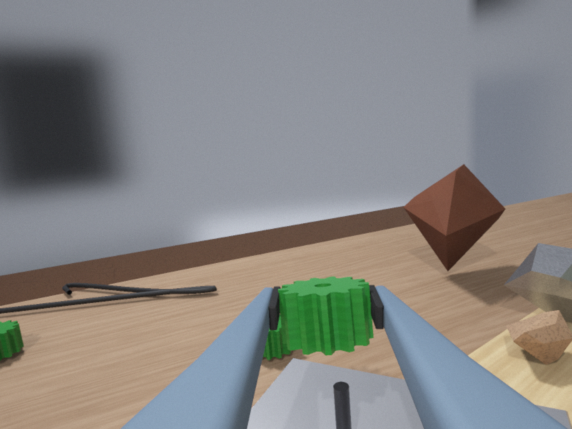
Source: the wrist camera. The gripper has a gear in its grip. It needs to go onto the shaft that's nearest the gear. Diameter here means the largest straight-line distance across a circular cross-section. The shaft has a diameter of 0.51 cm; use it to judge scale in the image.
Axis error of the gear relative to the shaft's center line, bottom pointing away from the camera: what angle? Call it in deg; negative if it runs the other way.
-9.4
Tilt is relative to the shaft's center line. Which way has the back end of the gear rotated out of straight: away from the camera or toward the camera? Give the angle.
Away from the camera, 9.4°
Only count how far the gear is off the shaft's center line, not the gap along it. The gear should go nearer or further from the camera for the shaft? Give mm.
Further, 1.2 mm.
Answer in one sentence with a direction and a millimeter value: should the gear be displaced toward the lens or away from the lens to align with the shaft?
It should be displaced 1.2 mm away from the lens.
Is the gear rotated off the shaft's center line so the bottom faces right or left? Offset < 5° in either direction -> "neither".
neither
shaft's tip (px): (341, 386)
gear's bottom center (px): (327, 338)
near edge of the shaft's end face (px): (341, 391)
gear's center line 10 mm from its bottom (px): (324, 306)
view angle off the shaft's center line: 55.5°
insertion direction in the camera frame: [0.08, 0.98, 0.18]
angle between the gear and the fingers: 99.0°
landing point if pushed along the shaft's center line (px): (331, 388)
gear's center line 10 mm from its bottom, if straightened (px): (325, 307)
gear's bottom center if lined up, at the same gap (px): (337, 335)
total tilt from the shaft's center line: 9.6°
